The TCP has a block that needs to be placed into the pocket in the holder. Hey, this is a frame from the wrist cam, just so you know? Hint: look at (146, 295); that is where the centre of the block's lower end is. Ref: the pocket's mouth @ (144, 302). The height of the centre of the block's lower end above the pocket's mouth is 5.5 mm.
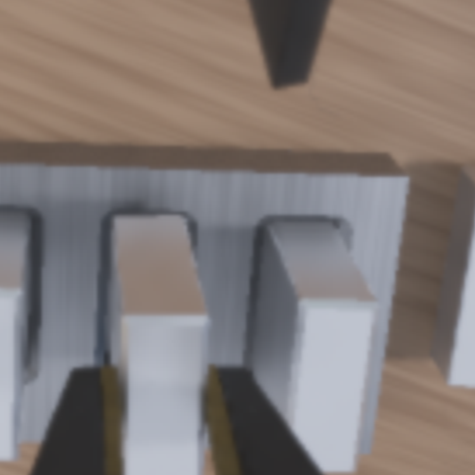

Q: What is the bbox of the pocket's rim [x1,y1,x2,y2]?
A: [104, 219, 187, 380]

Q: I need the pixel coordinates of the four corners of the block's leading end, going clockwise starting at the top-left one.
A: (117, 218), (179, 218), (175, 368), (115, 368)

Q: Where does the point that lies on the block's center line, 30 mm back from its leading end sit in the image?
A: (159, 388)

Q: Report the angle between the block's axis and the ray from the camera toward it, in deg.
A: 25.3°

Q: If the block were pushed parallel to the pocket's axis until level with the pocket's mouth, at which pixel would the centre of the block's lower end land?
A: (145, 281)

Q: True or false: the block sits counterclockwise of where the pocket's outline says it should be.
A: True.

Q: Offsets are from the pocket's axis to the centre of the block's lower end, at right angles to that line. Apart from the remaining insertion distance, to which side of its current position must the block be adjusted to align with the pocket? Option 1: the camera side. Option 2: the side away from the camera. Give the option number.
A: 2

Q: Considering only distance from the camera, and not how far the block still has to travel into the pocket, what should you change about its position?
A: Move it farther from the camera

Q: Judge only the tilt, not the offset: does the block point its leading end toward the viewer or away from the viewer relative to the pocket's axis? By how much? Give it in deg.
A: 0.0°
